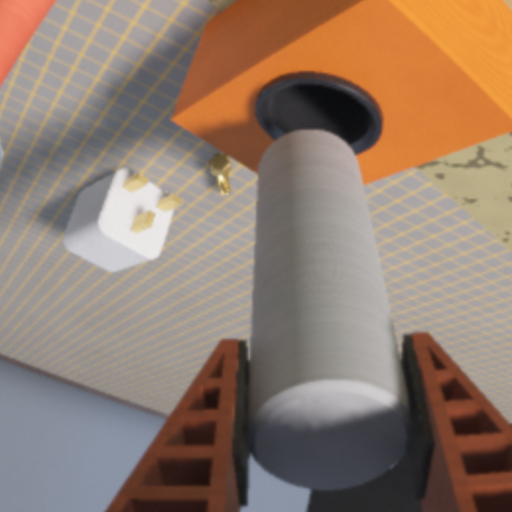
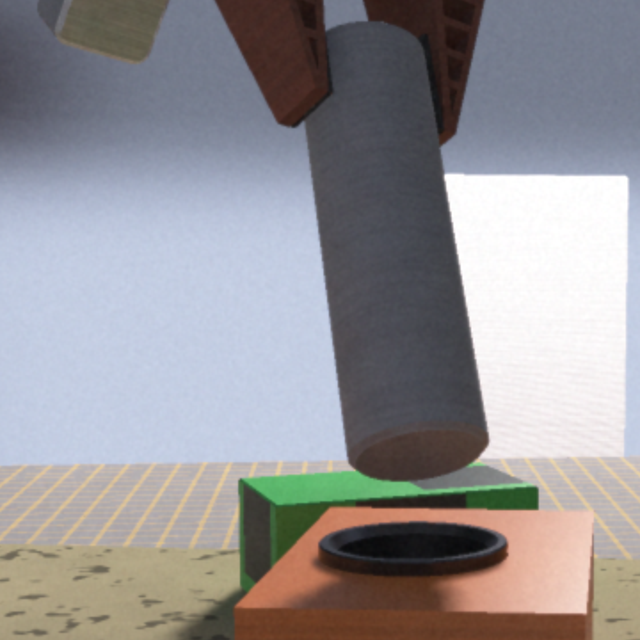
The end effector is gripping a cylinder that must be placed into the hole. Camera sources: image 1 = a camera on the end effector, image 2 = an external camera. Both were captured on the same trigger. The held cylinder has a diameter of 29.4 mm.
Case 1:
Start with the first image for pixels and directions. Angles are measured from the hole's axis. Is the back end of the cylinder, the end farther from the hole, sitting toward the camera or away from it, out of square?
Toward the camera
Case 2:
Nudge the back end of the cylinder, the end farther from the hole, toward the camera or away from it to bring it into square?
Away from it
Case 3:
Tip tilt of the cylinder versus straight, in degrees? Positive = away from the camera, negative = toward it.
+31°
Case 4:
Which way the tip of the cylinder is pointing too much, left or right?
It points too much to the left.
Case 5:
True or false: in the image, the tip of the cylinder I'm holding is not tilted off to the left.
False
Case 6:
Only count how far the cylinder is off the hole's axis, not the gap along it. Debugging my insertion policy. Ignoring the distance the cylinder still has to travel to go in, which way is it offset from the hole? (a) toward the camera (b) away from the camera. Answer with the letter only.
b
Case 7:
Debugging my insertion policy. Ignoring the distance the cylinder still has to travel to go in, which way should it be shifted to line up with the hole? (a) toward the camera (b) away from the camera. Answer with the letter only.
a
